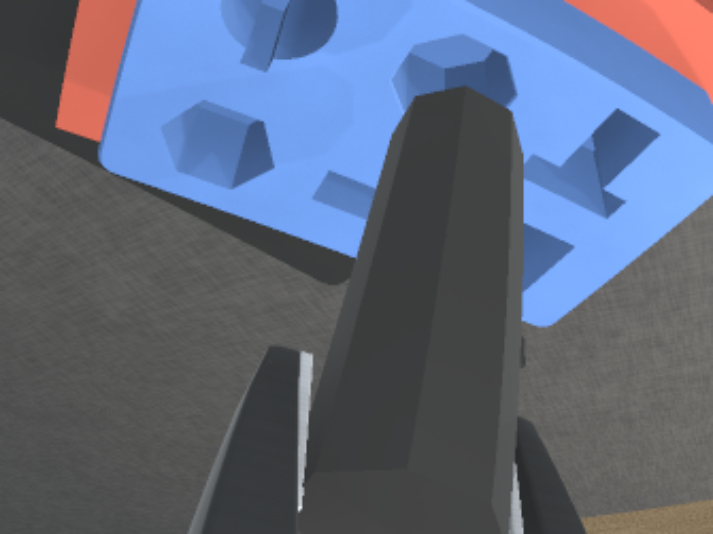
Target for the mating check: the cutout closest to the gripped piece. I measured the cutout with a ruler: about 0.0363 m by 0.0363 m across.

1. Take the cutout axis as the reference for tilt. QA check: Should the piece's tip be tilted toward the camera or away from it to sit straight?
The tip should be tilted 11° toward the camera.

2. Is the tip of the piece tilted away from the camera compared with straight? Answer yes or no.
yes

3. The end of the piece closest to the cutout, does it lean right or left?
It leans right.

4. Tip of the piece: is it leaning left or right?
Right.

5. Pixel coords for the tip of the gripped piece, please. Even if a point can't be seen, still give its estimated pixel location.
(457, 144)

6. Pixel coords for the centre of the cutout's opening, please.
(454, 87)

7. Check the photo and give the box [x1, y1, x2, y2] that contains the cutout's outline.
[393, 37, 514, 133]

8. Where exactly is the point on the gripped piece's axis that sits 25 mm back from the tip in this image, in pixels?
(451, 193)

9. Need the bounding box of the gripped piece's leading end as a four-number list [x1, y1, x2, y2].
[394, 87, 521, 197]

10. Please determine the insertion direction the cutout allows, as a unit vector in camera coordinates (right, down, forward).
[0.12, -0.83, 0.55]

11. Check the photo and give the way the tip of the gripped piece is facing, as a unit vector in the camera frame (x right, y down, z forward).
[0.23, -0.70, 0.68]

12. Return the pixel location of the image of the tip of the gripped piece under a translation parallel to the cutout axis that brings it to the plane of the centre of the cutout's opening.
(455, 88)
